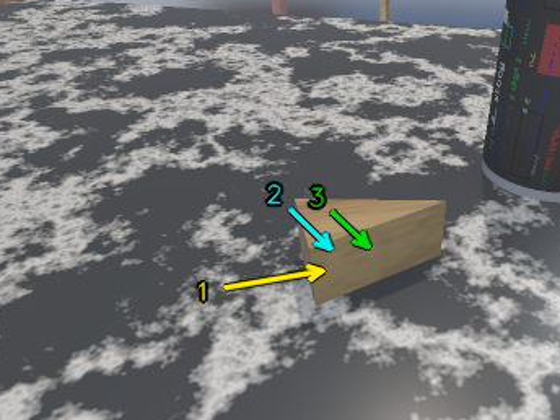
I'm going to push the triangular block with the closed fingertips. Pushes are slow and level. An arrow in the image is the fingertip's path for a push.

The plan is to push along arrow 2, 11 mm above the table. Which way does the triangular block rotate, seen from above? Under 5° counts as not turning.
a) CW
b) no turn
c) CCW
c
